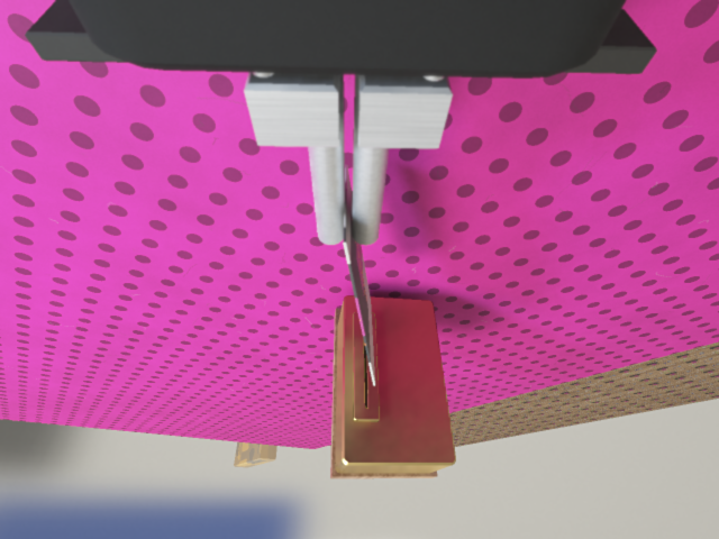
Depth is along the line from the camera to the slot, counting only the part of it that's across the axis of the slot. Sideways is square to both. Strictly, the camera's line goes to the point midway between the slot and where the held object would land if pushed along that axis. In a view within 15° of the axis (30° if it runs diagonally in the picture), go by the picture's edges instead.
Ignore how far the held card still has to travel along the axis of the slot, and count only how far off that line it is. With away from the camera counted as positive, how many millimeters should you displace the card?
2.9 mm

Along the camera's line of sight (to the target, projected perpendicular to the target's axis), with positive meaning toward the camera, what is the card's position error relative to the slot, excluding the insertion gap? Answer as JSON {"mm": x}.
{"mm": 2.9}

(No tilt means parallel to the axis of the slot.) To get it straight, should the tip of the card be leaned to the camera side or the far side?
Lean it 6.5° to the far side.

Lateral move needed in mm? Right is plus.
1.6 mm

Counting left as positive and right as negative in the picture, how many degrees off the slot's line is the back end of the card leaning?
20.0°

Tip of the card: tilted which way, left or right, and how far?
20.0° to the right

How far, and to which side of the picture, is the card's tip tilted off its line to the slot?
20.0° to the right
